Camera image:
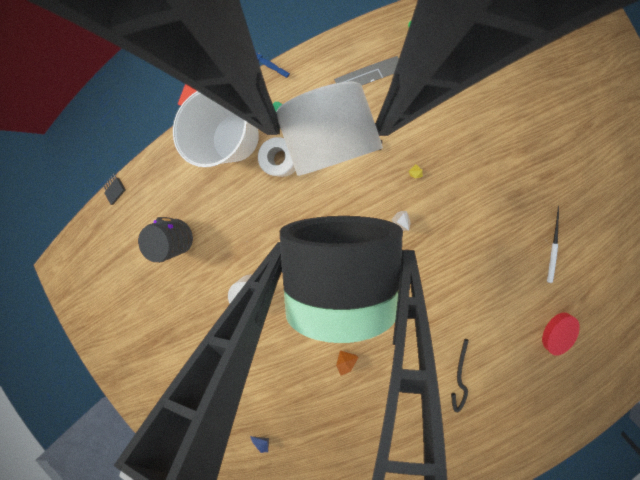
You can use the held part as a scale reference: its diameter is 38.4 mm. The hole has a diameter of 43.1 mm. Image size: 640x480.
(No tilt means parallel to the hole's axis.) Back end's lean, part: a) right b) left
b
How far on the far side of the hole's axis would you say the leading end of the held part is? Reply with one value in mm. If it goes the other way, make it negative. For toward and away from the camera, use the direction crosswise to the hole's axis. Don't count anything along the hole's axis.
-0.5
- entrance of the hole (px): [340, 228]
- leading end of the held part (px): [339, 161]
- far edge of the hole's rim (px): [340, 218]
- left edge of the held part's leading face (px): [298, 175]
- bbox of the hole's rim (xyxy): [292, 218, 389, 242]
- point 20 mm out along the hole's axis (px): [340, 183]
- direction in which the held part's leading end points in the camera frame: [0.32, 0.91, 0.25]
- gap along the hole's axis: 29.8 mm
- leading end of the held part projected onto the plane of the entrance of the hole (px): [341, 228]
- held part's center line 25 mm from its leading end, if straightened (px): [338, 103]
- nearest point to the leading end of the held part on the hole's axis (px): [339, 161]
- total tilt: 17.3°
